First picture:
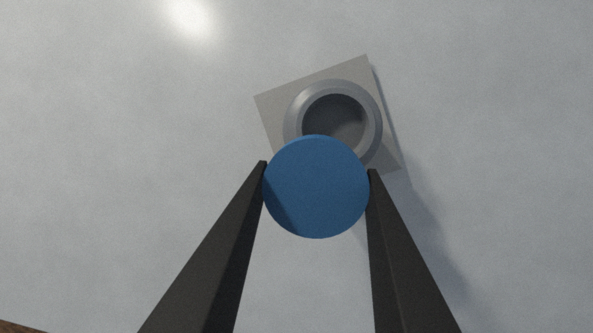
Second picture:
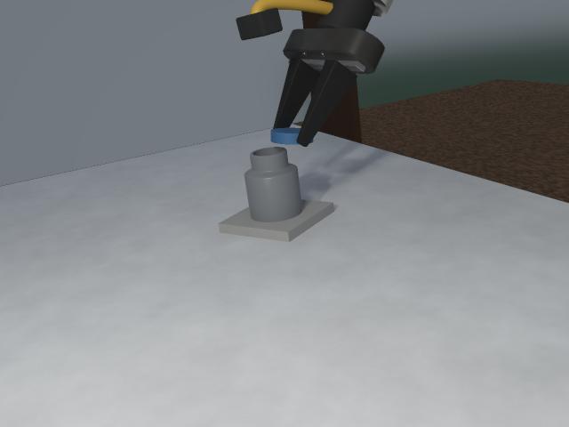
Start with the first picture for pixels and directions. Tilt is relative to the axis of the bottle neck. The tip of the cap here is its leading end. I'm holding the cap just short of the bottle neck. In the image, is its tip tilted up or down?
Up
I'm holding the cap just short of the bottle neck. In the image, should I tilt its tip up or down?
Down
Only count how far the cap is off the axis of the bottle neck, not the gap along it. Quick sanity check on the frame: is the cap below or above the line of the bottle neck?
Below
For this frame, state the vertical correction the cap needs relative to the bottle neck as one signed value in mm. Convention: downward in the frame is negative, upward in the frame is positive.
+27 mm
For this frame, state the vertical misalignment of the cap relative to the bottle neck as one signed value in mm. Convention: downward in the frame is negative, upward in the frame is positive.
-27 mm
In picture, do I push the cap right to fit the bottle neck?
Yes
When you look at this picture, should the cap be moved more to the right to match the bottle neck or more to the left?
right
